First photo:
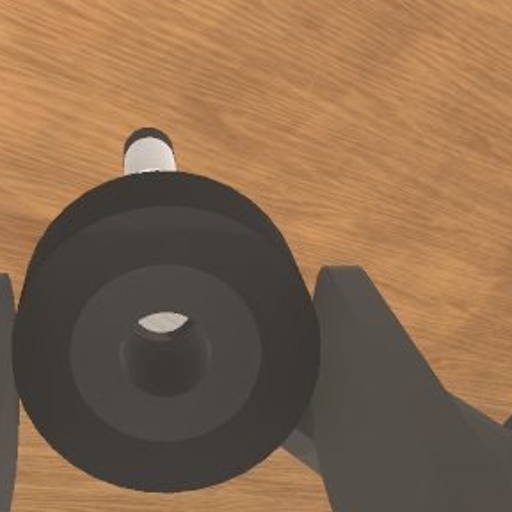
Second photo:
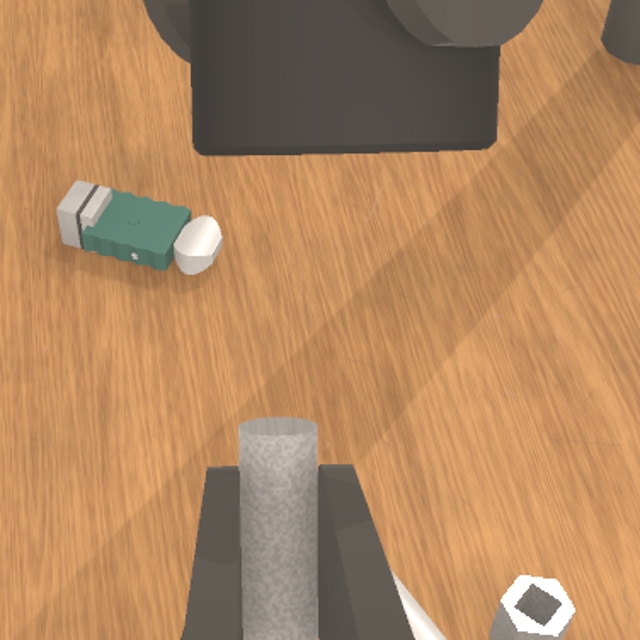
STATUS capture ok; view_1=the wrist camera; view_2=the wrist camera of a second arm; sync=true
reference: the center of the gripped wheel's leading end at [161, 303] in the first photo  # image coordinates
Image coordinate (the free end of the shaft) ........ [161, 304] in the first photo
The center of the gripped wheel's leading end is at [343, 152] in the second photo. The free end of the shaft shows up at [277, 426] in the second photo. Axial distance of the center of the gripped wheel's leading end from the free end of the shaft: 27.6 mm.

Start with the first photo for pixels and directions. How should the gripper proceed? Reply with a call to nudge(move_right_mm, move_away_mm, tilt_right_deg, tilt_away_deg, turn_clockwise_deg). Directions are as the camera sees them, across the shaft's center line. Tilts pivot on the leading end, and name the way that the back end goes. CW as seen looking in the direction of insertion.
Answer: nudge(0.1, 10.0, 0, 0, 0)
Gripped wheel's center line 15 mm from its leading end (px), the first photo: [165, 352]
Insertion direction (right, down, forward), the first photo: [0.02, -0.31, 0.95]
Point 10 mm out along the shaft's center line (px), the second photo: [276, 331]
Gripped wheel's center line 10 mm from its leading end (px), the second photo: [343, 50]
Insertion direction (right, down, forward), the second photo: [0.02, 0.96, 0.27]
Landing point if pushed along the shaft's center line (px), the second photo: [342, 410]
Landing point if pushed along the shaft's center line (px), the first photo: [155, 234]
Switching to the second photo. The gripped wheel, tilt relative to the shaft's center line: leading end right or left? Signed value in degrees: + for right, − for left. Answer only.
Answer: 0
